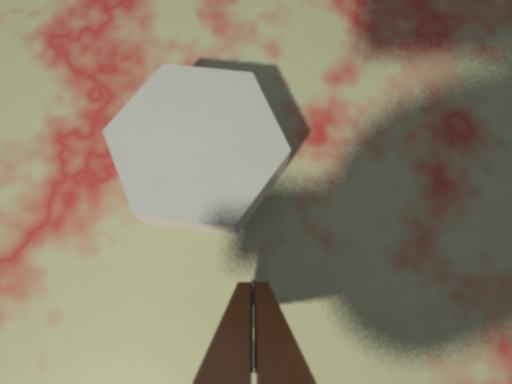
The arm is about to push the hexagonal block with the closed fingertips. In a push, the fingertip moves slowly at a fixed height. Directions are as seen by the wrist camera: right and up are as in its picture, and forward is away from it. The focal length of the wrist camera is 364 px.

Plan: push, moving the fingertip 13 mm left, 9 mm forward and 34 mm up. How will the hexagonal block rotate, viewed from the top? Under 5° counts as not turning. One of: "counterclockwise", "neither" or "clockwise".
neither

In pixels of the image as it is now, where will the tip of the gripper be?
(217, 196)

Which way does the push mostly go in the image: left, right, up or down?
up

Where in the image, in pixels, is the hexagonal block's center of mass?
(200, 151)
